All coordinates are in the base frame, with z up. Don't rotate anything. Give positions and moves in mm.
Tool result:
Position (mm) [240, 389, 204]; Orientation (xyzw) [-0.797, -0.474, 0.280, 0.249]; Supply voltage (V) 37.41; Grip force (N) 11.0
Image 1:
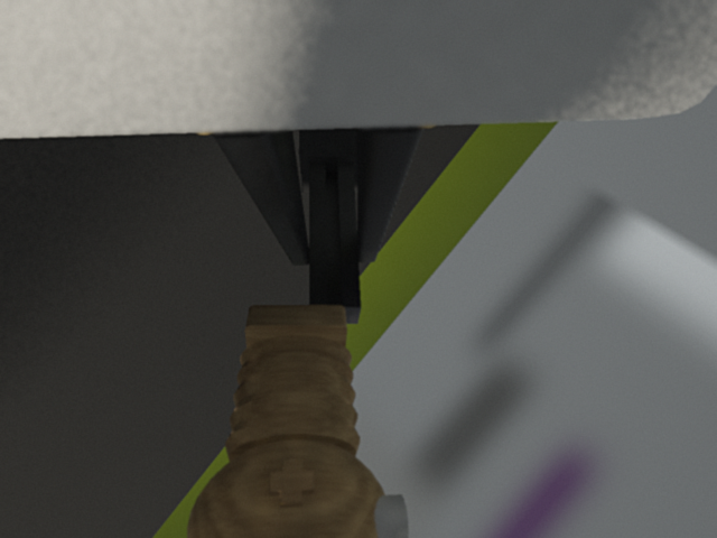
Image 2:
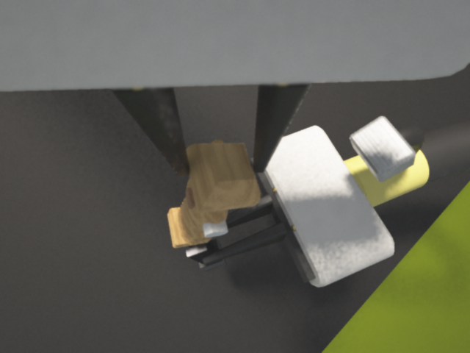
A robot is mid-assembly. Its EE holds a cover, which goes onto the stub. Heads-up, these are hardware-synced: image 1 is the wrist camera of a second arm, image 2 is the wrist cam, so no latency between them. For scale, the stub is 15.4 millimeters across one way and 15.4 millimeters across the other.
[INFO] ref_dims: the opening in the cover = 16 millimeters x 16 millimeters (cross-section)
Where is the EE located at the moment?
[240, 389, 204]
